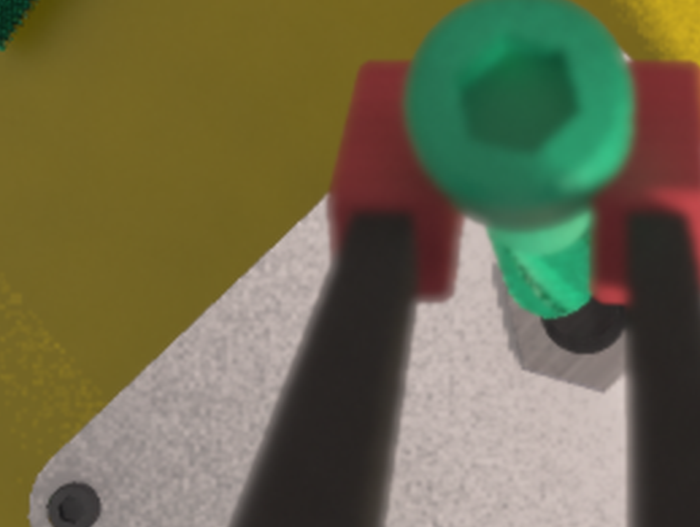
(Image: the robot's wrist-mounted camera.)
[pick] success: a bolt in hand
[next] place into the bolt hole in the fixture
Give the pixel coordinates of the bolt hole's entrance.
(584, 309)
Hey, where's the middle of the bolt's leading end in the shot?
(550, 272)
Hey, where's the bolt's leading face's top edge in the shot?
(551, 227)
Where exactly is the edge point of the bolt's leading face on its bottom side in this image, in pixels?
(550, 317)
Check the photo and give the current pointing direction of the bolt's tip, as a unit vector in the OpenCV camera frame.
[0.00, 0.28, 0.96]
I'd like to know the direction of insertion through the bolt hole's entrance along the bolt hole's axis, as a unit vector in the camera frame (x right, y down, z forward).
[-0.02, 0.10, 0.99]
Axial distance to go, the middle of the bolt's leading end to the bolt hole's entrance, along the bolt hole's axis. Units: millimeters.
Unclear when looking along the axis: probably 31 to 51 mm. A look from the side would help.
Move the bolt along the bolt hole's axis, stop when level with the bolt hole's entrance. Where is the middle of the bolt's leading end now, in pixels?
(554, 269)
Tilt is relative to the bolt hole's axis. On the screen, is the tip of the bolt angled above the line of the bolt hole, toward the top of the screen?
No
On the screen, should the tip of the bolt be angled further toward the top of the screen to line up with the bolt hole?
Yes
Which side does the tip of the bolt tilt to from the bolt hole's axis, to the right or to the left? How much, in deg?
1° right
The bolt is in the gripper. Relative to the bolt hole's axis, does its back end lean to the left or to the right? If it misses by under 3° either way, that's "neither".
neither
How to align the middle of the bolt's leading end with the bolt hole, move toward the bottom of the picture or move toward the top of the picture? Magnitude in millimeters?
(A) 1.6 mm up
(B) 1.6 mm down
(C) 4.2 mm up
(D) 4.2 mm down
D
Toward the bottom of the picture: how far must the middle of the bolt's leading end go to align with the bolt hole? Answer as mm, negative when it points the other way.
4.2
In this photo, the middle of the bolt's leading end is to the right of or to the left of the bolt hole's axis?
left
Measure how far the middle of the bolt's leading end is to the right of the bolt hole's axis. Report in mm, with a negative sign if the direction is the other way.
-3.2
